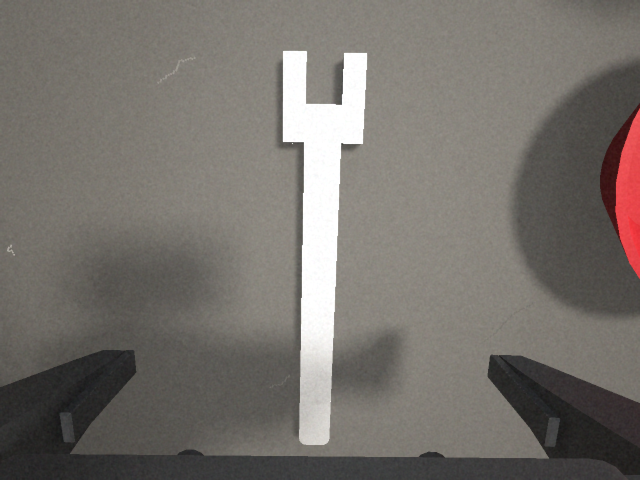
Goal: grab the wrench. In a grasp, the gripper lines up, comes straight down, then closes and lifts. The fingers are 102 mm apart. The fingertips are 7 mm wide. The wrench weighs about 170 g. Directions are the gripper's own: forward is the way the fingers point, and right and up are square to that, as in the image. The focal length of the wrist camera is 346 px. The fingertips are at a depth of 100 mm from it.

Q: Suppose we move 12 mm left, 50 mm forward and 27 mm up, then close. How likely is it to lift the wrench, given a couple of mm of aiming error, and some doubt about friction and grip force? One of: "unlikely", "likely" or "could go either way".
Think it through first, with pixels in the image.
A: Open fingertips: (162, 236) and (407, 240)
Their height above the table: 4 mm
Way in: clear.
The fingers overlap it by 4 mm from their tips.
Width at the pads: 13 mm
Once gripped, the pads press on it head-on.
Weight: about 170 g
Center of mass: (319, 250), 5 mm horizontally from the middle of where it's gripped
The pads can hold that.
Answer: likely

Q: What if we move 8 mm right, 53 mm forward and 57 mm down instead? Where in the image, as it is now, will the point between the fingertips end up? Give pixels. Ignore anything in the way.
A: (328, 410)

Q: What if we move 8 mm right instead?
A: (341, 363)

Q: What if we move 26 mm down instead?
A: (311, 441)
